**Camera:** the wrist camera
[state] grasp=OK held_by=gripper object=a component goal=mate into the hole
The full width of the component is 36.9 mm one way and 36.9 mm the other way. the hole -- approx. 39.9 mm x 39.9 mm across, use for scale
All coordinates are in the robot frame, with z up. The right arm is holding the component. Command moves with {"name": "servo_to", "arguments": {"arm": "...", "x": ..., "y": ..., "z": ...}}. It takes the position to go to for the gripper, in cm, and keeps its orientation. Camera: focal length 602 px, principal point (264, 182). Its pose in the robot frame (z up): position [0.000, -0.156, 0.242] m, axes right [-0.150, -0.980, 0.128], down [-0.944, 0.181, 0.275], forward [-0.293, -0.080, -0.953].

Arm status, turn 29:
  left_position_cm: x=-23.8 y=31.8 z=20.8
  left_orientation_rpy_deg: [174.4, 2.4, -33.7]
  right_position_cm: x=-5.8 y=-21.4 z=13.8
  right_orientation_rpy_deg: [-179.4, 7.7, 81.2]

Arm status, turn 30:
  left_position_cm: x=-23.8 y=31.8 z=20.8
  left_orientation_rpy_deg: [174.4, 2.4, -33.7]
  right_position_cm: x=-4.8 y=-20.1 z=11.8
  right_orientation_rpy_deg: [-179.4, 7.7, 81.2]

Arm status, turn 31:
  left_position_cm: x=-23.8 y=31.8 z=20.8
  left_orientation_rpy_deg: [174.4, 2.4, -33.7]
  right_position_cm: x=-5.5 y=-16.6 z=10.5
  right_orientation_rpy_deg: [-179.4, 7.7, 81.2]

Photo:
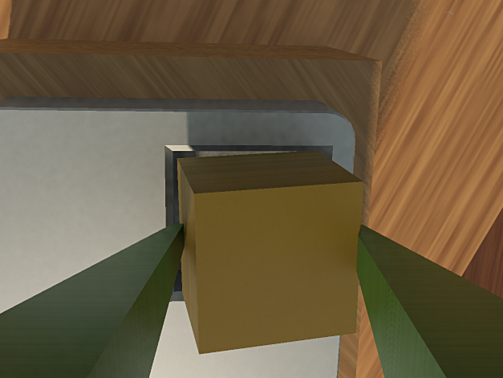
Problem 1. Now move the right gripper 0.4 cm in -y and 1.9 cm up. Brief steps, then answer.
Now at x=-5.5 y=-16.6 z=10.5
Move by x=0.0 y=-0.4 z=1.9
x: -5.5 + 0.0 = -5.5
y: -16.6 - 0.4 = -17.0
z: 10.5 + 1.9 = 12.4
=> {"name": "servo_to", "arguments": {"arm": "right", "x": -5.5, "y": -17.0, "z": 12.4}}
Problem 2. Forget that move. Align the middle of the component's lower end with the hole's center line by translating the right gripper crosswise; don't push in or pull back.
{"name": "servo_to", "arguments": {"arm": "right", "x": -5.7, "y": -16.6, "z": 10.5}}
